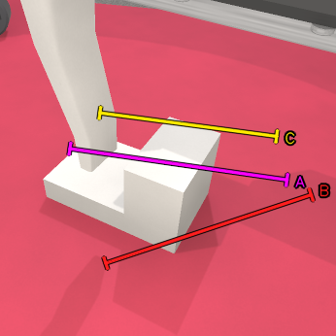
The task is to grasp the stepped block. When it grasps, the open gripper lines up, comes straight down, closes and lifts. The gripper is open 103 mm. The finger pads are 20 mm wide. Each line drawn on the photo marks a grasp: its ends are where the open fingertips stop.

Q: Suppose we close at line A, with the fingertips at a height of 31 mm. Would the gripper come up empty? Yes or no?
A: No
